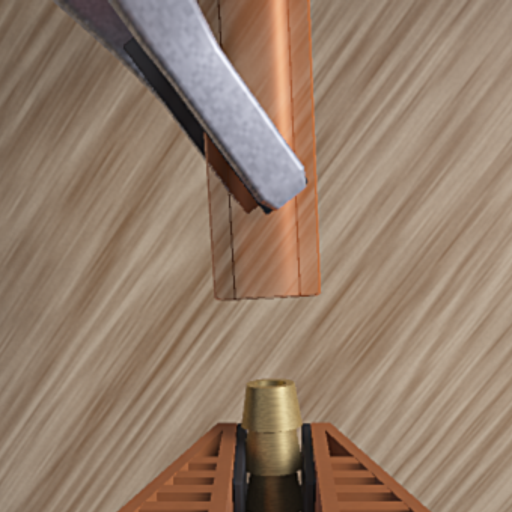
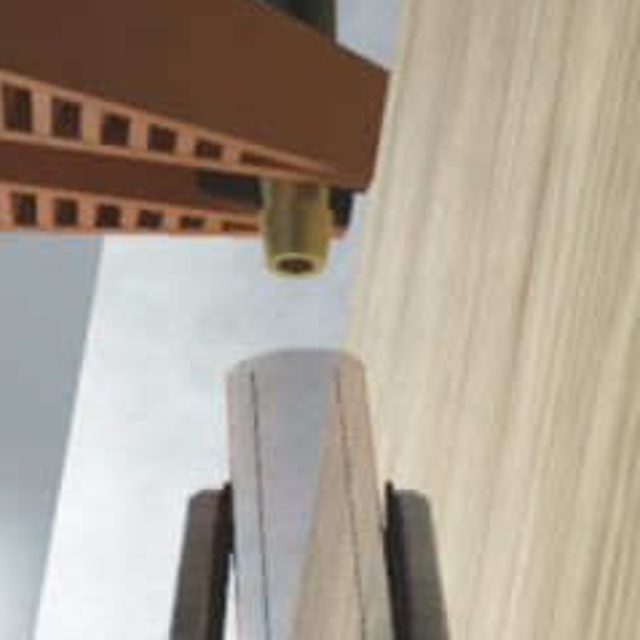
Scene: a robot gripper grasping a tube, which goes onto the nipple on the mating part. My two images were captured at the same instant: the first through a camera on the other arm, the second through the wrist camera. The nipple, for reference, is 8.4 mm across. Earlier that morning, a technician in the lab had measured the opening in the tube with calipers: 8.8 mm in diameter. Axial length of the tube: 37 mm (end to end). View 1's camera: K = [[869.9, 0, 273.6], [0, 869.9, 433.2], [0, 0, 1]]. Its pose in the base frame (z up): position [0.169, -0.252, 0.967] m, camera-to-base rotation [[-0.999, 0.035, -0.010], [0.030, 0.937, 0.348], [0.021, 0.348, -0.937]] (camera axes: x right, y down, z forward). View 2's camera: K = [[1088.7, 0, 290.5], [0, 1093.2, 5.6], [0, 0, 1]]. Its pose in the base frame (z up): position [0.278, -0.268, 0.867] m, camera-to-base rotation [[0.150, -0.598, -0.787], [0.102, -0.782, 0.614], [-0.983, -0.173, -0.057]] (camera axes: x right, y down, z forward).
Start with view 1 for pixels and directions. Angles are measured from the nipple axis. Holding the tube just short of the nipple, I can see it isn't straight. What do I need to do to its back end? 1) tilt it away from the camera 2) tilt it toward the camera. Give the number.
2
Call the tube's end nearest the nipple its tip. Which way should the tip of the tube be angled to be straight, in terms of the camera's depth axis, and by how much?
Away from the camera, 4.8°
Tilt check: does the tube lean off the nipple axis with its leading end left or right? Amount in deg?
0.9° right
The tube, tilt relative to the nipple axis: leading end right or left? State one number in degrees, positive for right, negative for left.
0.9
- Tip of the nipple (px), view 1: (270, 383)
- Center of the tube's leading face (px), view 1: (267, 297)
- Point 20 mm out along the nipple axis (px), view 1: (265, 231)
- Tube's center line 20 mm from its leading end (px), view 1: (259, 139)
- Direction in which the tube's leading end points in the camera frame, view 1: [0.05, 0.98, 0.18]
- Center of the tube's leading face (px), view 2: (294, 372)
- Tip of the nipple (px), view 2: (295, 265)
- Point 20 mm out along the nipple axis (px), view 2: (294, 459)
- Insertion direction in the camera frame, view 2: [0.01, -0.80, 0.61]
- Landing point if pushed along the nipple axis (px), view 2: (295, 265)
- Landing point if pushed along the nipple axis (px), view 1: (270, 383)
